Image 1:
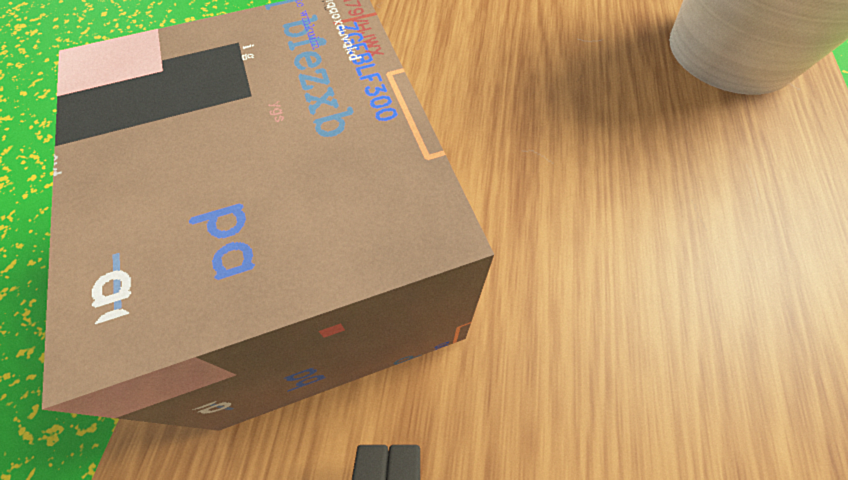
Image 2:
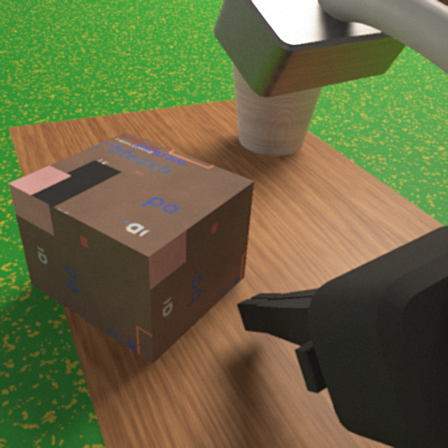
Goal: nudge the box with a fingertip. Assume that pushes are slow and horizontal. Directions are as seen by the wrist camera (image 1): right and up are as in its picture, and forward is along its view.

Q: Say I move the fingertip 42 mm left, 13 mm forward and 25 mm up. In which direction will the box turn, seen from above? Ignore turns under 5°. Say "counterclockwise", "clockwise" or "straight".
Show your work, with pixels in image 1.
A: The push goes from [389, 463] to [256, 357].
In image 1, it goes mostly left.
The center of mass is at [288, 213]. Projected to the push's height, it's at [304, 242].
The push's line passes below the center of mass.
Pushing left, below the center of mass, turns it clockwise.
Answer: clockwise
